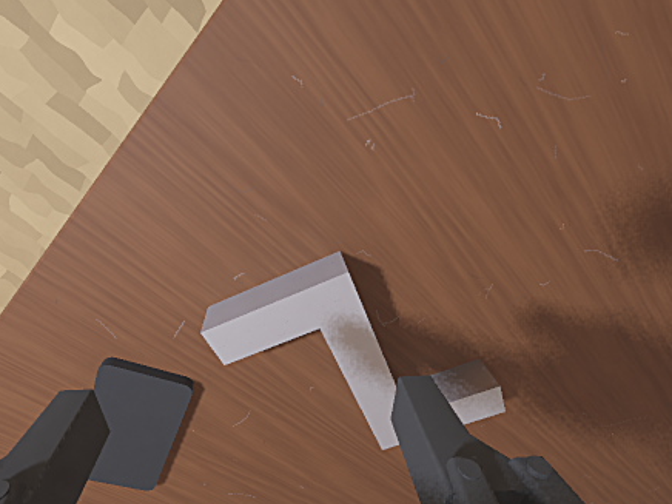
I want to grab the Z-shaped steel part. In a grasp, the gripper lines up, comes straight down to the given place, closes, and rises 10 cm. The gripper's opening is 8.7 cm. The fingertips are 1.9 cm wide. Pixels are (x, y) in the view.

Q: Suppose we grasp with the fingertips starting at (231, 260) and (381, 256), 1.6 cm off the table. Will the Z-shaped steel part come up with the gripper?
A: No.
